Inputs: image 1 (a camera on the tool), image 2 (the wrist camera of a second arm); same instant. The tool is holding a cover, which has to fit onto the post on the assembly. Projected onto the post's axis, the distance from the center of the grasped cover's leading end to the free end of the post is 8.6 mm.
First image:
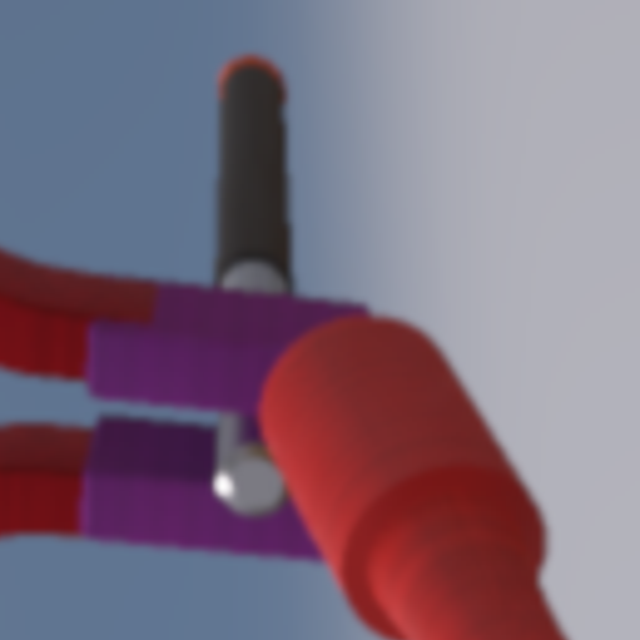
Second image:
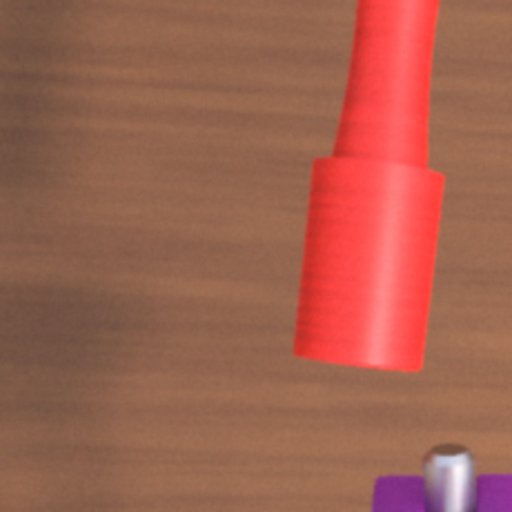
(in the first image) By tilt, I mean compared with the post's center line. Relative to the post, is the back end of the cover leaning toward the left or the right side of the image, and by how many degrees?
Toward the right side, 13 degrees
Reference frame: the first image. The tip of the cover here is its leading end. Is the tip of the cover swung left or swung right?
It's swung left.
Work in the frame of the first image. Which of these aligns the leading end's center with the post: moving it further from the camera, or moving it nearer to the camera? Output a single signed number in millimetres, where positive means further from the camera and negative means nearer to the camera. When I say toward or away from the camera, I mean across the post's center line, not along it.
9.8
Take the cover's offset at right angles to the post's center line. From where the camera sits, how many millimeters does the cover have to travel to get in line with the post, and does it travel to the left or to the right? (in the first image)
8.2 mm, to the left
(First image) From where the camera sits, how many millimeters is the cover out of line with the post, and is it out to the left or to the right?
8.2 mm, to the right
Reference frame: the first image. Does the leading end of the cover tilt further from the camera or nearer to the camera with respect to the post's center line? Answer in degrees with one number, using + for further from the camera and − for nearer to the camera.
-10
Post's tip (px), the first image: (255,484)
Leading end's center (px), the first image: (358,403)
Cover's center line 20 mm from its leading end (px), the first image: (435,539)
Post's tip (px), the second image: (449,449)
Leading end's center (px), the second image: (357,362)
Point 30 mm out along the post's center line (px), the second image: (443,186)
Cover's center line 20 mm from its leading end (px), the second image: (376,191)
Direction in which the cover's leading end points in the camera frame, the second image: [-0.12, 0.99, 0.12]
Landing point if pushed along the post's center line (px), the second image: (360,431)
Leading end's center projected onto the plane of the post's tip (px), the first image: (354,365)
